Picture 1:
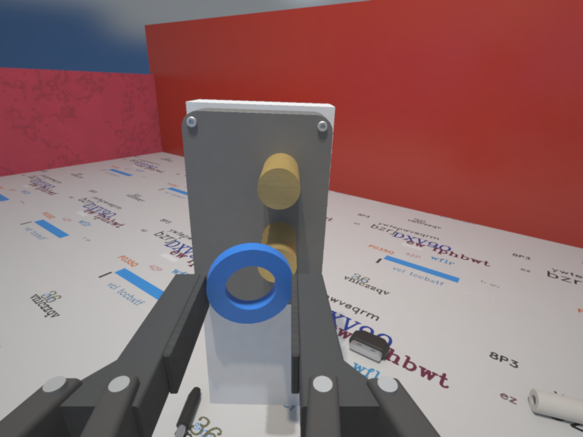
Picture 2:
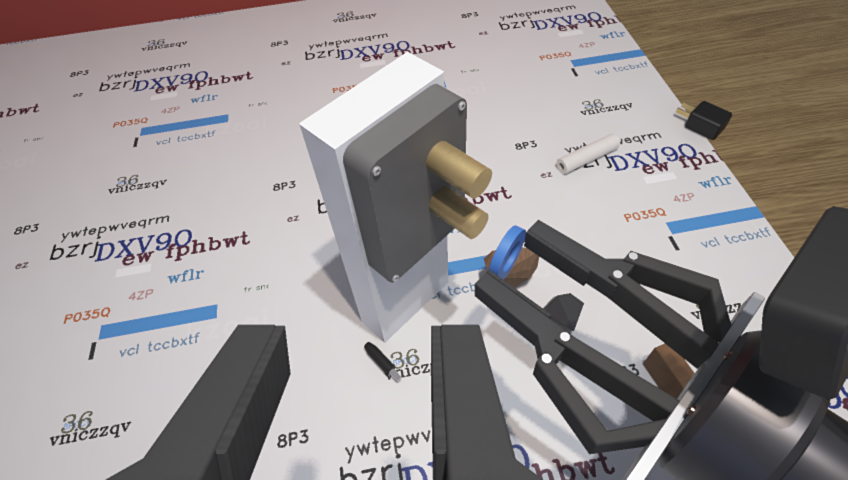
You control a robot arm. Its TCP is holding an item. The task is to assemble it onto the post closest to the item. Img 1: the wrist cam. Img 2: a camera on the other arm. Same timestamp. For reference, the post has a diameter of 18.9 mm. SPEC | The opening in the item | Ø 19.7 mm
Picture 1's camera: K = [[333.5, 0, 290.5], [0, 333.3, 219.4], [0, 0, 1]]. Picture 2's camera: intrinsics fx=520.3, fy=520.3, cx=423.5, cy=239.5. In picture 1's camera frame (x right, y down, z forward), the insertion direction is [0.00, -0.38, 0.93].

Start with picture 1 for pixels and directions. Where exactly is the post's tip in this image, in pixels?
[277, 266]
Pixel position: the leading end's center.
[250, 280]
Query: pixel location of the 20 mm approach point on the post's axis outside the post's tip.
[275, 290]
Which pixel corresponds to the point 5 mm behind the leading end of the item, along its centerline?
[251, 287]
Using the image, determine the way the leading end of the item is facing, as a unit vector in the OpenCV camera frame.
[-0.17, -0.39, 0.91]
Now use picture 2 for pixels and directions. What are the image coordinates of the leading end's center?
[502, 251]
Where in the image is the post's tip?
[478, 226]
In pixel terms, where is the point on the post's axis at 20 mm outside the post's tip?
[504, 244]
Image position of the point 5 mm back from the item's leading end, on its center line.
[510, 255]
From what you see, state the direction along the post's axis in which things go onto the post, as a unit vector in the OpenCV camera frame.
[-0.72, -0.54, 0.43]
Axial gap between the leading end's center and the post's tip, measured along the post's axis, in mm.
25.5 mm
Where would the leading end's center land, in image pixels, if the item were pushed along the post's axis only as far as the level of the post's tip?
[468, 227]
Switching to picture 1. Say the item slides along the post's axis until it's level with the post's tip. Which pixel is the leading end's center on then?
[256, 250]
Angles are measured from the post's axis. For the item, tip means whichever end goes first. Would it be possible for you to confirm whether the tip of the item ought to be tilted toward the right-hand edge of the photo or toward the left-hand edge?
It ought to be tilted toward the right-hand edge.
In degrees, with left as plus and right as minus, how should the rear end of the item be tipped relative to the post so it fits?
+10°
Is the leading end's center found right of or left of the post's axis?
Left
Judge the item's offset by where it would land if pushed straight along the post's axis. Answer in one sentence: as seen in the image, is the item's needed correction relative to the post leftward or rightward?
Its needed correction is rightward.
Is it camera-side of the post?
Yes.
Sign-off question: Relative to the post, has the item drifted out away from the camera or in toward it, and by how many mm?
In toward the camera, 7.0 mm
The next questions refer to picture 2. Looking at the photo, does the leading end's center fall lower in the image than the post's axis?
Yes
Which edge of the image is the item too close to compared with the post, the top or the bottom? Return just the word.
bottom
